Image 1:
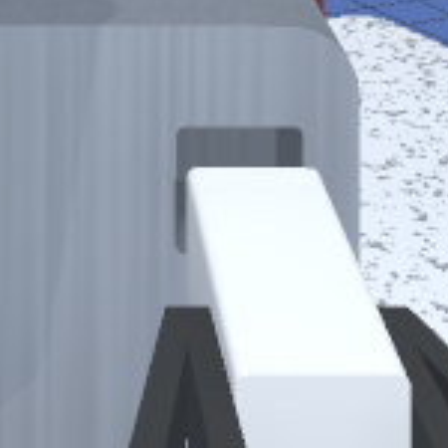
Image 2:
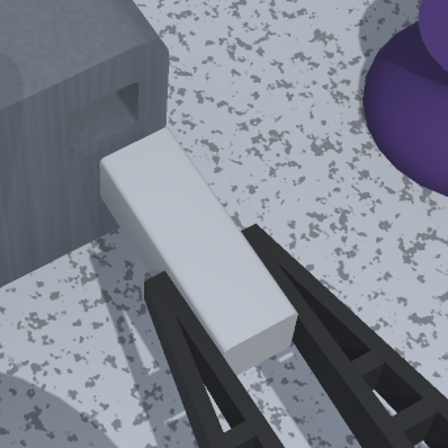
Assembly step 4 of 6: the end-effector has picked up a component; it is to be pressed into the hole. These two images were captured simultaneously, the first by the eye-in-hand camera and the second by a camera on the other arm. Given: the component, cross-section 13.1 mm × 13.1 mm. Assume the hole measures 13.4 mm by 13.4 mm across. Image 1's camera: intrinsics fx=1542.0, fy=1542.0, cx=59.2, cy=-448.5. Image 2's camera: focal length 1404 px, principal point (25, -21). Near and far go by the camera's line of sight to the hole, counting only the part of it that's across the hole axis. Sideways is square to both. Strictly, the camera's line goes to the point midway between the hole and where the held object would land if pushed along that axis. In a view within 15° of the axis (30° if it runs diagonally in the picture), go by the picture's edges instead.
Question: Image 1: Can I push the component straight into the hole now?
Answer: Yes. It's lined up and straight, so push it straight in.
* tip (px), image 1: (252, 234)
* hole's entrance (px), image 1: (239, 190)
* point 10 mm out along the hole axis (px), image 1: (252, 233)
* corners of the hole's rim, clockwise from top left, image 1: (175, 126), (303, 126), (302, 254), (174, 254)
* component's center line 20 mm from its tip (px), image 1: (285, 341)
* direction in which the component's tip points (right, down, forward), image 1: [-0.01, -0.01, 1.00]
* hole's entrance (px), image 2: (104, 118)
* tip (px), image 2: (134, 162)
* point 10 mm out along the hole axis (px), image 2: (134, 162)
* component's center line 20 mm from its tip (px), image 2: (197, 258)
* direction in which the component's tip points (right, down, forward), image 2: [-0.46, -0.69, 0.56]
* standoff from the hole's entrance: 10 mm
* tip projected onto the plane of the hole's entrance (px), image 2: (104, 118)
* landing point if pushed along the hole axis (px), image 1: (239, 191)
